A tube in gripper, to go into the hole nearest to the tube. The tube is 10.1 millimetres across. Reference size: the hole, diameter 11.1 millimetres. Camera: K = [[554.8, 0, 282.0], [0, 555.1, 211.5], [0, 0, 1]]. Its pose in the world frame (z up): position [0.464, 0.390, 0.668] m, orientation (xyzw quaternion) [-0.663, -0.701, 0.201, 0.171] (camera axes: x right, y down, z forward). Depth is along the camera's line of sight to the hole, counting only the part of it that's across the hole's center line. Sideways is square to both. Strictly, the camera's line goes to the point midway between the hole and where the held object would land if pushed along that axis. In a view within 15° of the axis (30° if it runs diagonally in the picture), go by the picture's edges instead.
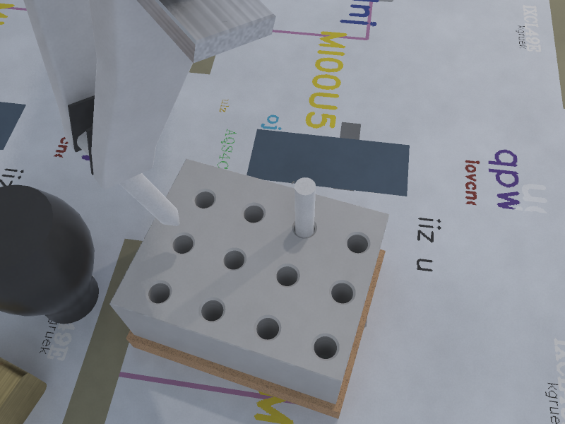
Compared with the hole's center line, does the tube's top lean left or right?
Left

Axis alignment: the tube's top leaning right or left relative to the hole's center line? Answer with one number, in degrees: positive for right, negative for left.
-15

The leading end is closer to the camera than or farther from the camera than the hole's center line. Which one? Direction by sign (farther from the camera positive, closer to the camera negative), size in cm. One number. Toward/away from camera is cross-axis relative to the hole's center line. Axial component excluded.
-0.22

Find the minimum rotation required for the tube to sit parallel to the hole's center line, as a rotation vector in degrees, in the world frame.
[-16, -2, 0]

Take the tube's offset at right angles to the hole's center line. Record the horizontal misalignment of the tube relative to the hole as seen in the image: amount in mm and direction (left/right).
1.2 mm right

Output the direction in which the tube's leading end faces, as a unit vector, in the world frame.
[-0.04, 0.28, -0.96]

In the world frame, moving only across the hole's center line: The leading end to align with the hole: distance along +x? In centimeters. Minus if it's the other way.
-0.15

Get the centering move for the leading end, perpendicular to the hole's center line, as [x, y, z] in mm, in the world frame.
[-1.5, -2.1, 0.0]

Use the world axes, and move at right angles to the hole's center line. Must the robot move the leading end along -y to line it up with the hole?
Yes

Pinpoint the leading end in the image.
(177, 223)

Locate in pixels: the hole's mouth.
(182, 243)

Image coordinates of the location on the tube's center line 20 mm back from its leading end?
(157, 204)

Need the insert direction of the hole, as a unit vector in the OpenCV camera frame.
[0.03, 0.51, 0.86]

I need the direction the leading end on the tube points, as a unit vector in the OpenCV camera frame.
[0.31, 0.47, 0.83]

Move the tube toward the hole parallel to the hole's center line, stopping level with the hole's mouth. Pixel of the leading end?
(185, 245)
